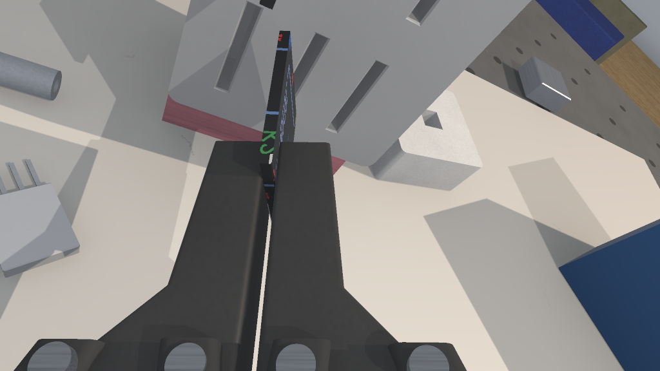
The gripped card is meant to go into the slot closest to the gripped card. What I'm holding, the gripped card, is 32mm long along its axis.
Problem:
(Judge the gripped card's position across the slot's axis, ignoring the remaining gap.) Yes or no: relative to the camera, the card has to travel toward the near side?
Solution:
No

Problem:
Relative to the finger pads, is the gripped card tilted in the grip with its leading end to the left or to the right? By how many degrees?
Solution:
Right, 2.0°

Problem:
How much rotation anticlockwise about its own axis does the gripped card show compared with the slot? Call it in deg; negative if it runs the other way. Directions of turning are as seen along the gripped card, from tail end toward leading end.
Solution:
25.9

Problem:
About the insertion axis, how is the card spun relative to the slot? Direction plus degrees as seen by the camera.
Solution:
CCW 25.9°

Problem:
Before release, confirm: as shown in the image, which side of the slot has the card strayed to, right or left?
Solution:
Left

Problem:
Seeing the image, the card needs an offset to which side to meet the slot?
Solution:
The right

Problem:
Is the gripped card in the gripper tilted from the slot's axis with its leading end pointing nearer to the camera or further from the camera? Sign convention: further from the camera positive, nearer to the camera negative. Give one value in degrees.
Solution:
-2.9

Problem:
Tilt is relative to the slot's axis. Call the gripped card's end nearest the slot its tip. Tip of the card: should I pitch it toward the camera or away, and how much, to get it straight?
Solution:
Away, 2.9°

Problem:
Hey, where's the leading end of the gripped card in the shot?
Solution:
(289, 77)

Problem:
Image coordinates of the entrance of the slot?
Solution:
(298, 77)

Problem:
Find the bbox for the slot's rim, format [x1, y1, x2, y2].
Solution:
[274, 34, 327, 113]

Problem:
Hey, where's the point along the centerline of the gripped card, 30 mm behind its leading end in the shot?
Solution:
(273, 193)

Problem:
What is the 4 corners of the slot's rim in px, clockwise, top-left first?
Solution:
(315, 34), (327, 39), (284, 113), (274, 109)

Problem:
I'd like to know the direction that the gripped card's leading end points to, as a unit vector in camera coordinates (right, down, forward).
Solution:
[0.04, -0.85, 0.53]

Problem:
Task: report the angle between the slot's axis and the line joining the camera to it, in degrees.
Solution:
39.9°

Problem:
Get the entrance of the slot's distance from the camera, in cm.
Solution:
10.3 cm

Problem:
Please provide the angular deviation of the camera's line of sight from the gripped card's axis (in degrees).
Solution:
43.0°

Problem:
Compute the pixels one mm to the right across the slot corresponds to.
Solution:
4.2

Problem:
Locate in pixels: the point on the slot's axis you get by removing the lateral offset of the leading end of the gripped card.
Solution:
(297, 95)

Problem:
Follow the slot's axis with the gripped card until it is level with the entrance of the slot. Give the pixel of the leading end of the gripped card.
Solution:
(291, 59)

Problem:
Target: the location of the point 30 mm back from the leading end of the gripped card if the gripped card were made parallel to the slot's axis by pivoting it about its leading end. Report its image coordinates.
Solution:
(276, 188)
